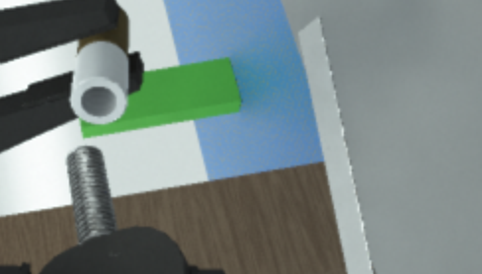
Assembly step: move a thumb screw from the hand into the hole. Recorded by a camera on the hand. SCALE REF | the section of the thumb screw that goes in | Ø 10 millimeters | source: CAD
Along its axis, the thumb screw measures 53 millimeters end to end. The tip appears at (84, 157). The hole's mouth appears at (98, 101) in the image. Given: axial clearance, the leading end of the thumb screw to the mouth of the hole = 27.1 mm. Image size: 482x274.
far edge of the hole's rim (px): (97, 116)
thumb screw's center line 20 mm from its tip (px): (95, 218)
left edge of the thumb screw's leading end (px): (65, 158)
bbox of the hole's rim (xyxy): [80, 86, 117, 116]
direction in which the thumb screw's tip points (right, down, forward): [-0.12, -0.69, 0.72]
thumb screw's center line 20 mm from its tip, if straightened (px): (79, 210)
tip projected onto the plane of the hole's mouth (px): (90, 99)

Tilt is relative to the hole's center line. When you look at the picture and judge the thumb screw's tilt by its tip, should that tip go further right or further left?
The tip should go further right.

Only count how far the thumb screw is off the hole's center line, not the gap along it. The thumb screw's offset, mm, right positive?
-2.6 mm

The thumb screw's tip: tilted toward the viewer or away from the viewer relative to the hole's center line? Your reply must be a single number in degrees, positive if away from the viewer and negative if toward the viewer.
-8
